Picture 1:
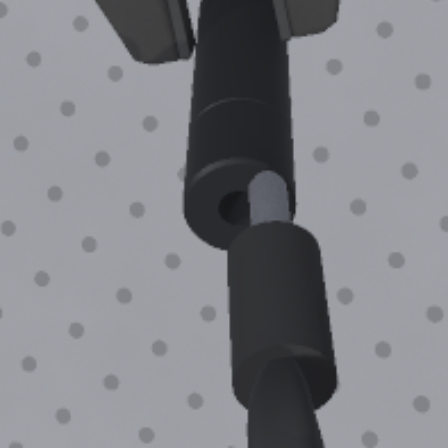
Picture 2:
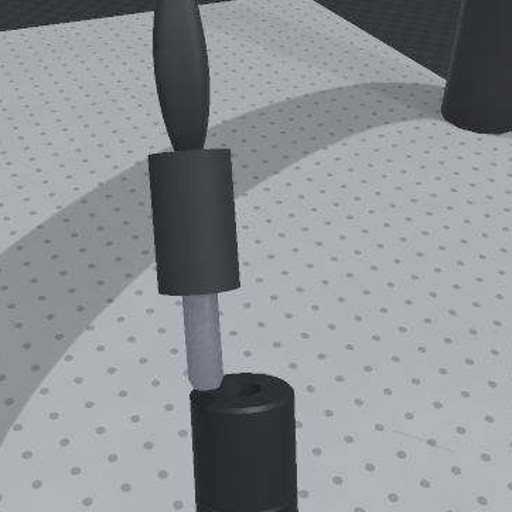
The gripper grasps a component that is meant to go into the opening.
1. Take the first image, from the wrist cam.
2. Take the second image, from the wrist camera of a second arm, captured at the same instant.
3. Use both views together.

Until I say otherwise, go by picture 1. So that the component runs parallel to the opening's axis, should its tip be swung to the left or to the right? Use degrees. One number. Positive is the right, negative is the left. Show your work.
Tip at (267, 181)
20 mm back along its center line: (282, 350)
If it were straight, that would be at (270, 333)
The difference has a component of 12.4 px to the right
At about 12.74 px/mm, that's 12.4 / 12.74 = 1.0 mm
Its back end leans asin(1.0 / 20) = 3° that way, so its tip points to the left
So: 3
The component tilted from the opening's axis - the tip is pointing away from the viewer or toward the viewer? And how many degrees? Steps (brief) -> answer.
Tip at (267, 181)
20 mm back along its center line: (282, 350)
If it were straight, that would be at (270, 333)
The difference has a component of 18.2 px away from the viewer
At about 10.02 px/mm, that's 18.2 / 10.02 = 1.8 mm
Its back end leans asin(1.8 / 20) = 5° that way, so its tip points toward the viewer
So: Toward, 5 degrees
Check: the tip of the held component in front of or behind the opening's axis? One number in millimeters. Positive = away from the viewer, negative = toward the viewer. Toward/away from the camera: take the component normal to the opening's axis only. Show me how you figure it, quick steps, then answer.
Picture 1: tip at (267, 181), opening at (239, 208)
Picture 2: tip at (206, 386), opening at (241, 389)
Let g be the gap along the axis, d the offset away from picture 1's camera, and s the offset to the right in picture 1
s ≈ 2.6 mm
In picture 1 it looks -2.4 mm out along the axis: 0.59 g + 0.8 d - 0.01 s = -2.4
In picture 2 it looks 0.4 mm out along the axis: 0.94 g + 0.34 d + 0.07 s = 0.4
Solving: g = 1.8 mm, d = -4.3 mm
So: -4.3
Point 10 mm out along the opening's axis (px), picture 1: (238, 277)
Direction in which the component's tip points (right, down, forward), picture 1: [-0.05, -0.47, 0.88]
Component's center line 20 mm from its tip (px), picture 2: (191, 184)
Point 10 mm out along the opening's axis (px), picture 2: (237, 295)
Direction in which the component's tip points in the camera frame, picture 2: [0.07, 1.00, 0.07]
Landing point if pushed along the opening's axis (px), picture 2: (207, 403)
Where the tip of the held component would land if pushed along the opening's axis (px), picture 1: (266, 170)
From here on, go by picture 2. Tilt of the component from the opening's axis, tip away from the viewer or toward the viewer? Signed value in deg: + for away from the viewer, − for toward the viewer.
-6
